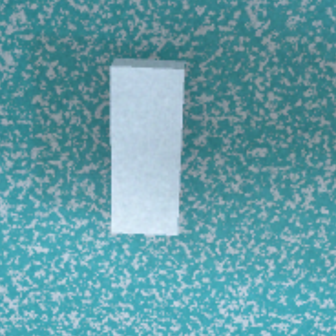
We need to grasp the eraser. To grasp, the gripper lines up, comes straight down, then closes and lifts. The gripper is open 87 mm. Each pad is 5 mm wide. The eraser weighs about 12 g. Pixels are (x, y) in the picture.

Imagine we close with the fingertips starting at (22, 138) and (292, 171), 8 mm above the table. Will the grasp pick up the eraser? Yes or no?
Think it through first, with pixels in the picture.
Way in: clear.
The fingers overlap it by 4 mm from their tips.
Width at the pads: 21 mm
Once gripped, the pads press on it about 5° from head-on.
Weight: about 12 g
Center of mass: (147, 149), 1 mm horizontally from the middle of where it's gripped
The pads can hold that.
Answer: Yes
